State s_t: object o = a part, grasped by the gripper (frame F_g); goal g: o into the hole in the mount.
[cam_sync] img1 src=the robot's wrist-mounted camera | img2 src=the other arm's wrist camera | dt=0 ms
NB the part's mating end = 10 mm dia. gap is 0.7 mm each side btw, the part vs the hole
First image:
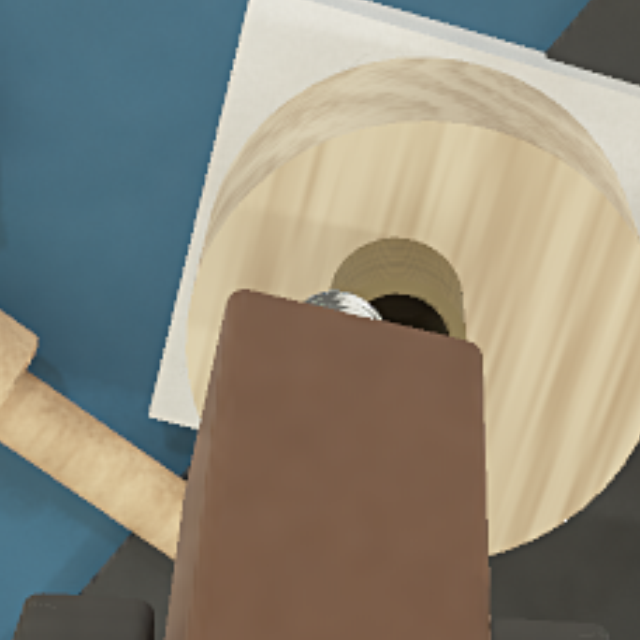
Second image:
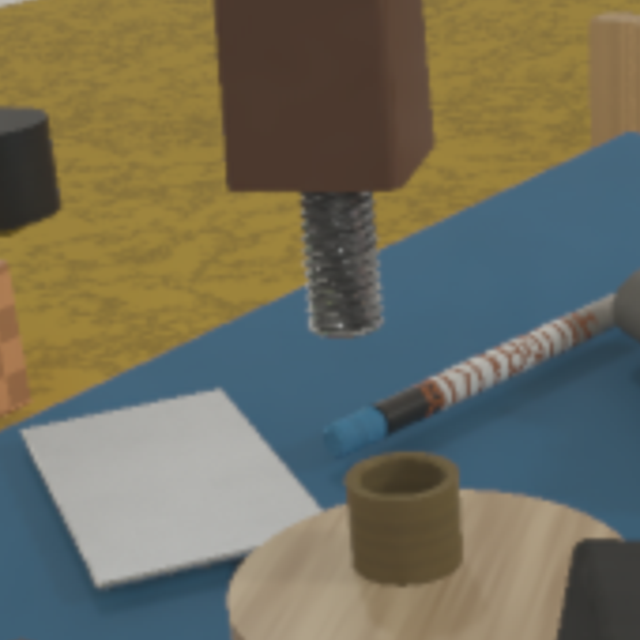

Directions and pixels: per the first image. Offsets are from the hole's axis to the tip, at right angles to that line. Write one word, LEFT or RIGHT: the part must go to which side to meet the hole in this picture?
RIGHT
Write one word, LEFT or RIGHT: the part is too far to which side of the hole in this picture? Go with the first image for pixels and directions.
LEFT
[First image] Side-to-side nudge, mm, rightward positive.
6 mm
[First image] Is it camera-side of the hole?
Yes.
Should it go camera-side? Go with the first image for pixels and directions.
No.
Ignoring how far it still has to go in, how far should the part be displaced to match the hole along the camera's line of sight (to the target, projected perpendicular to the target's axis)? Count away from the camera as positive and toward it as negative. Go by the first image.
+8 mm
